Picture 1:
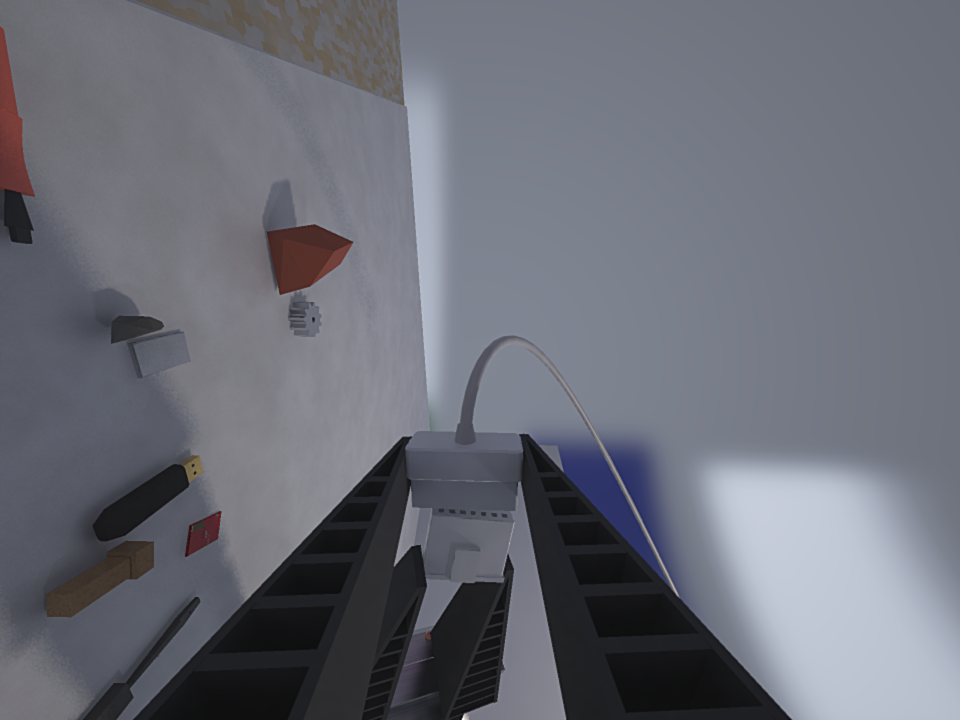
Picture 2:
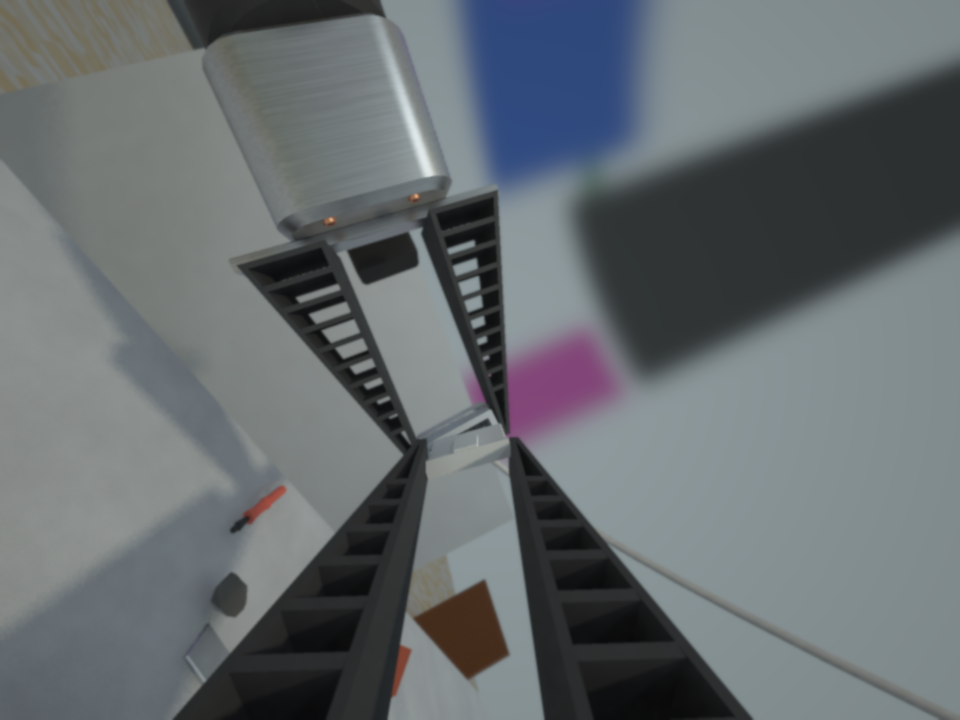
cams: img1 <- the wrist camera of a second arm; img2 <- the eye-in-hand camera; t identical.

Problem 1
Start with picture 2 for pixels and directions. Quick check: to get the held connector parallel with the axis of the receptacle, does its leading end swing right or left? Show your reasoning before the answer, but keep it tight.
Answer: Leading end at (469, 438)
20 mm back along its center line: (468, 453)
If it were straight, that would be at (477, 450)
The difference has a component of 8.7 px left
At about 2.42 px/mm, that's 8.7 / 2.42 = 3.6 mm
Its back end leans asin(3.6 / 20) = 10° that way, so its leading end points right
=> Left
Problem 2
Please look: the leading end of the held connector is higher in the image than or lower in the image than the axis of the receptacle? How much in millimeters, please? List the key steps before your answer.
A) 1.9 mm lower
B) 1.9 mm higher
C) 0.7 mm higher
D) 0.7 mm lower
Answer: Leading end at (469, 438), receptacle at (462, 440)
Gap along the axis ≈ 5.9 mm
Pushed straight in, it lands at (467, 436)
Its miss has a component of 3.9 px up in the image
Scale that way ≈ 2.06 px/mm
Offset = 3.9 / 2.06 = 1.9 mm
=> B
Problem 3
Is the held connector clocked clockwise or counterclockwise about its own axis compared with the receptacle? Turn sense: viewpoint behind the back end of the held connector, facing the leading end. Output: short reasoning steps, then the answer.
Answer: Across its leading end, its midline runs from (436, 448) to (502, 429)
Matched to the receptacle, that would run from (438, 454) to (500, 423)
So it's rolled about 11° clockwise
=> Clockwise
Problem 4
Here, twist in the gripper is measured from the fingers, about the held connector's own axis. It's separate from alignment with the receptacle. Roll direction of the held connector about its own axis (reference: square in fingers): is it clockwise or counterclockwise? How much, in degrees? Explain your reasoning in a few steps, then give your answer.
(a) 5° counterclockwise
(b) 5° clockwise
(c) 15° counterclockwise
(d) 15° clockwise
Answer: Across its leading end, its midline runs from (436, 448) to (502, 429)
Square in the fingers, that would run from (434, 439) to (503, 438)
So it's rolled about 15° counterclockwise
=> c
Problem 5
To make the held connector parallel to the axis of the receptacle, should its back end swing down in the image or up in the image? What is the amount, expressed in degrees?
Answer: Up, 3°
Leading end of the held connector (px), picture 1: (473, 513)
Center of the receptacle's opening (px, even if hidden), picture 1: (465, 498)
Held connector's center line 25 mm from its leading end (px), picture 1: (461, 568)
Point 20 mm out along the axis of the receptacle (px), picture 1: (465, 543)
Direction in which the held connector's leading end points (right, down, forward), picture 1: [0.19, -0.97, -0.15]
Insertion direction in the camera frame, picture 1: [0.00, -0.98, -0.17]
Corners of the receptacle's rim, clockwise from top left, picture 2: (428, 450), (488, 417), (494, 430), (434, 463)
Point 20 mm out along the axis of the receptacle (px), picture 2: (468, 451)
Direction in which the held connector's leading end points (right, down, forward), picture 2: [-0.02, -0.04, 1.00]
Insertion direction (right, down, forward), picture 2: [-0.20, 0.02, 0.98]
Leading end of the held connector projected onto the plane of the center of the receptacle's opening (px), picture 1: (473, 499)
